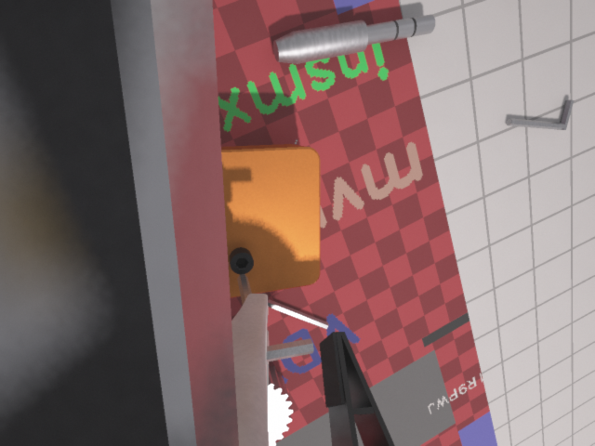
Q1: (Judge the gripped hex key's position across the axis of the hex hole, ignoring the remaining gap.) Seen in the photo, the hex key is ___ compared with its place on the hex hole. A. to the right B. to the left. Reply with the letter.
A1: B

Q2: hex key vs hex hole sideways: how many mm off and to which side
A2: 1.2 mm, left

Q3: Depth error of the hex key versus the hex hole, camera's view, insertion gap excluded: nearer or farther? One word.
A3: farther

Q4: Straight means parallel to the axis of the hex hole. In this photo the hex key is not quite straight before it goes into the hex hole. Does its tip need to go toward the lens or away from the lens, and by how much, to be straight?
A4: Away from the lens, 4°

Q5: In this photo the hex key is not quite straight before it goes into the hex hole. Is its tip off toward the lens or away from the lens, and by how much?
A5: Toward the lens, 4°
